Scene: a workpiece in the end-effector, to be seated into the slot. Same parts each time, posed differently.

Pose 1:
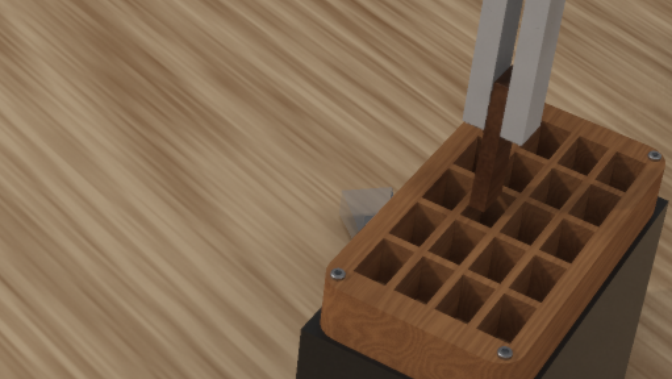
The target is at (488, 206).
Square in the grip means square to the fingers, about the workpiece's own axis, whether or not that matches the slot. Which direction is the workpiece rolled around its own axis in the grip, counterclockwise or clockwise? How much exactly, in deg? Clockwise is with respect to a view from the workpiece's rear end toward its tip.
0 deg

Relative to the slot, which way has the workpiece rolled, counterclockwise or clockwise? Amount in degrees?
0 deg

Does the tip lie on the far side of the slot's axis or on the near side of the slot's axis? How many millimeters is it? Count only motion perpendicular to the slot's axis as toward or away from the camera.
far side, 1.1 mm

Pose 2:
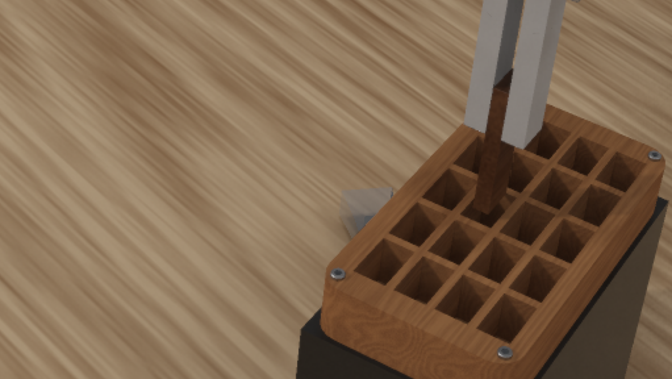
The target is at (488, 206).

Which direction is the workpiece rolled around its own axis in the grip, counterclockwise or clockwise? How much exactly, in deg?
0 deg

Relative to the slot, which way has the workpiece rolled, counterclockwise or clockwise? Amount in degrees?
0 deg

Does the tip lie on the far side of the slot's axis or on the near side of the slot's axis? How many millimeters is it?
0.0 mm

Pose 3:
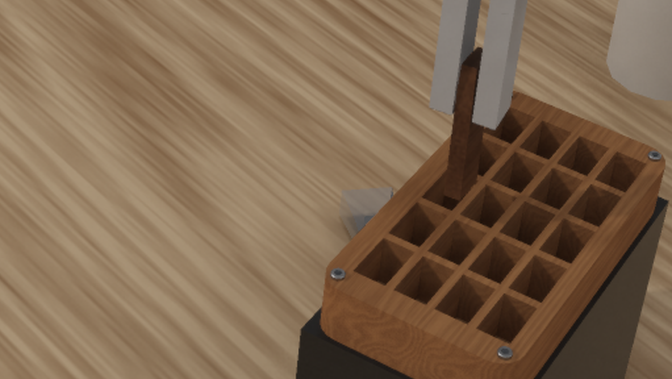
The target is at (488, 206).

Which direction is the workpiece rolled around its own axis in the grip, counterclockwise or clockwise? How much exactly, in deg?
clockwise, 4 deg

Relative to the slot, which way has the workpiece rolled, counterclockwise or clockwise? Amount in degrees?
counterclockwise, 3 deg

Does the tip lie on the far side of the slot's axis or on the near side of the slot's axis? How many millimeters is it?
near side, 6.7 mm

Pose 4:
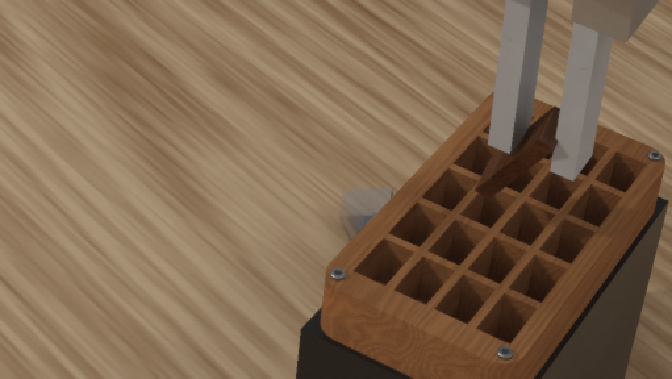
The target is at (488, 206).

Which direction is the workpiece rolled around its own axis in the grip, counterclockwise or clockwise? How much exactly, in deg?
counterclockwise, 6 deg

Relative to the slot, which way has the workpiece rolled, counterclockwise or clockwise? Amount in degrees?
counterclockwise, 10 deg

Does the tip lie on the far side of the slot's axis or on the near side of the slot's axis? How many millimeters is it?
near side, 3.4 mm

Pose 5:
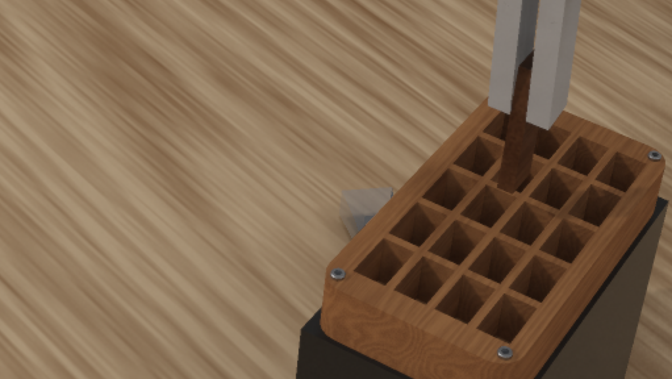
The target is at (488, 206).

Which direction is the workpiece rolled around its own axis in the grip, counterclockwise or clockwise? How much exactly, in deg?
0 deg

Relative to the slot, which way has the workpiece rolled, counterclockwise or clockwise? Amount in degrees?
counterclockwise, 1 deg

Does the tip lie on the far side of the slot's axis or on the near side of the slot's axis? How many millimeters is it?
far side, 1.3 mm

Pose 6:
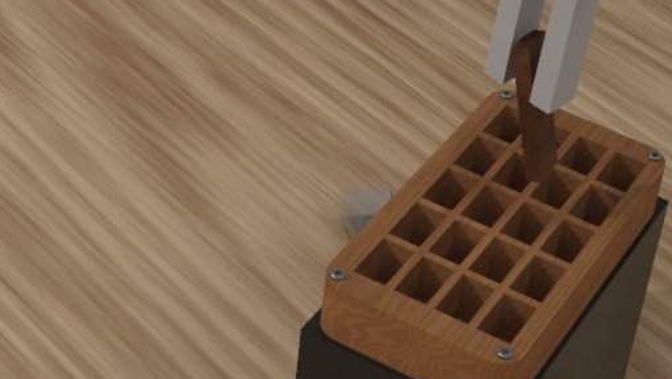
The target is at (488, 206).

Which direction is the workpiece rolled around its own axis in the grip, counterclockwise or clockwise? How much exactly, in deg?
counterclockwise, 16 deg

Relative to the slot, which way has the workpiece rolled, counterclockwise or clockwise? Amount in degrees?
counterclockwise, 2 deg

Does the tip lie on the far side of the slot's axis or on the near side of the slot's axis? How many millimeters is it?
far side, 4.1 mm

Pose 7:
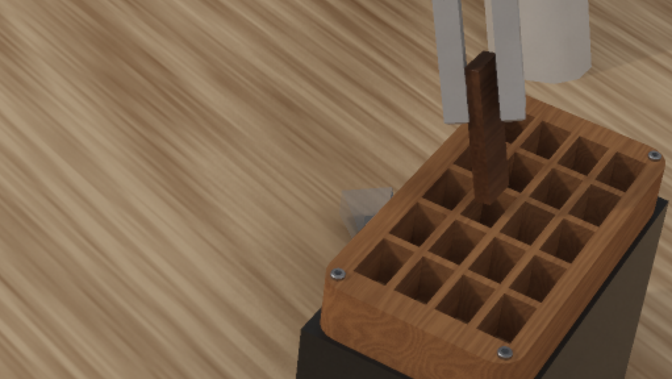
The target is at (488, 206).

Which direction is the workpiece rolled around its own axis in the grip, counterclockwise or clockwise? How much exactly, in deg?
clockwise, 27 deg

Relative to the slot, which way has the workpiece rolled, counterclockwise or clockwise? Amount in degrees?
clockwise, 1 deg

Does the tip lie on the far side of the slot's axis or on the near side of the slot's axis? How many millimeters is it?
near side, 1.7 mm

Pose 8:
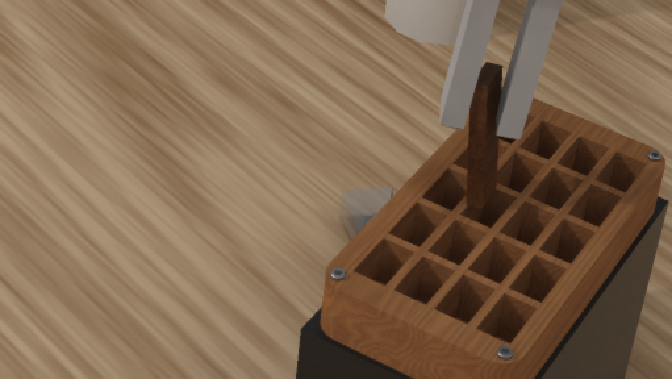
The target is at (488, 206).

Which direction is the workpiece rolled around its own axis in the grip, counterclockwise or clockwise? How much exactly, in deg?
clockwise, 22 deg

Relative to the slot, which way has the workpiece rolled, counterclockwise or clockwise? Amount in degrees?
counterclockwise, 6 deg

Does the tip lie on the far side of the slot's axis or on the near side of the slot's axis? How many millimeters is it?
far side, 4.3 mm
